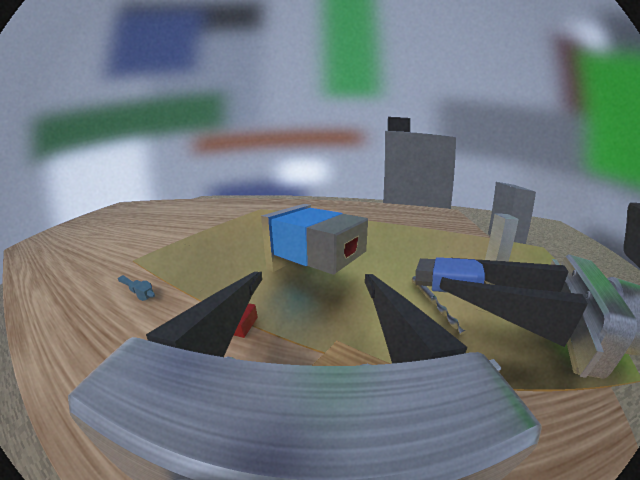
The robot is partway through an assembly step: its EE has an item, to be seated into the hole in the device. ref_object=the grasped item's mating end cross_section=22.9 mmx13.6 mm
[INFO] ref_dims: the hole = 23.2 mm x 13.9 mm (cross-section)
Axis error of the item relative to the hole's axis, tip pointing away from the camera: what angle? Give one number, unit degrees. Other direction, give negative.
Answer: -3

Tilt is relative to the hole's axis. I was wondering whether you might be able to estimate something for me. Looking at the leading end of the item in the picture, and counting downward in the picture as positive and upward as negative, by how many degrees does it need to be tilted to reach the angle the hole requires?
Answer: -10°

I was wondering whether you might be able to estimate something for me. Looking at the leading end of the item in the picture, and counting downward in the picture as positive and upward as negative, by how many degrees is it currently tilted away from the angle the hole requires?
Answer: +10°

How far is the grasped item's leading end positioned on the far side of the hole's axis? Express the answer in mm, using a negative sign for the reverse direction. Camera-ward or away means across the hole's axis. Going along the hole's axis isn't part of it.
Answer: -0.4

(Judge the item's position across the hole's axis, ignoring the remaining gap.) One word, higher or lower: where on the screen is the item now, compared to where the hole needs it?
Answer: lower
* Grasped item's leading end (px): [417, 272]
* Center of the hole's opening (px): [351, 247]
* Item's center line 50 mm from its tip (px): [481, 276]
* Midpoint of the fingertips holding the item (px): [444, 271]
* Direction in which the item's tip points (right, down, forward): [-0.86, -0.05, 0.52]
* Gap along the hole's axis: 60.8 mm
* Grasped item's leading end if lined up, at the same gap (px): [419, 265]
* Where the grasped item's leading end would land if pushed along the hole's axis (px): [349, 253]
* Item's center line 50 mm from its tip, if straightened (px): [480, 288]
